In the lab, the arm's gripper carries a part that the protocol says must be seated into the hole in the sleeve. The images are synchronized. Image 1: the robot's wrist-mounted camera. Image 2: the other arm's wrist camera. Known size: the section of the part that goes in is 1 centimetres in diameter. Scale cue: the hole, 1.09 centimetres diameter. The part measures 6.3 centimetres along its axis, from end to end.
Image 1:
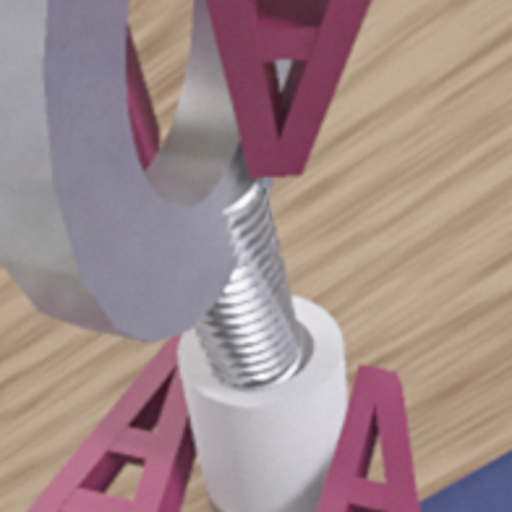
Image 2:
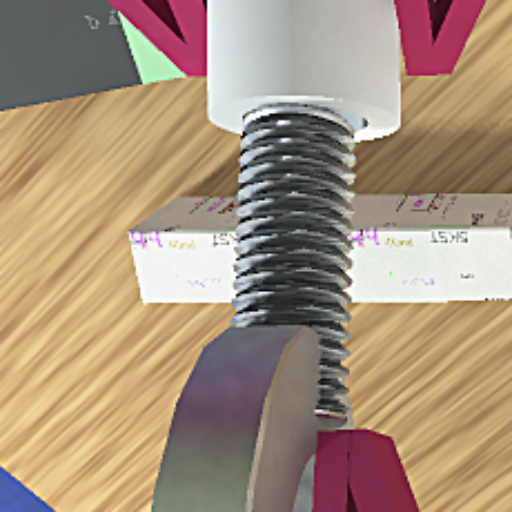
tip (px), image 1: (254, 354)
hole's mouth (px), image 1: (261, 347)
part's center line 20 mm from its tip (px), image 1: (217, 223)
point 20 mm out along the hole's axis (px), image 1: (239, 189)
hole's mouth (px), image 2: (306, 121)
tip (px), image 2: (299, 126)
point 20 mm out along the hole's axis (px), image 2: (308, 343)
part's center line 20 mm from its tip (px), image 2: (290, 348)
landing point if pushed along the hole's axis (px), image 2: (299, 115)
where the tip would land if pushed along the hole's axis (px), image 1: (255, 361)
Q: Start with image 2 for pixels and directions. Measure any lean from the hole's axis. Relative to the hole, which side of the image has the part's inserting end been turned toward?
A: Right
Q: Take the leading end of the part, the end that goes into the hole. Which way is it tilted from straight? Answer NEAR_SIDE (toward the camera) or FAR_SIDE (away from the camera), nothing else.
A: FAR_SIDE
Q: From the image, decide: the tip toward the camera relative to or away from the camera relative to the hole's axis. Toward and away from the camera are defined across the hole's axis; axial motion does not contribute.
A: toward
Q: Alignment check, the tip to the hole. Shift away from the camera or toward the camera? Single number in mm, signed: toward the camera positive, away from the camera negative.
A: -2
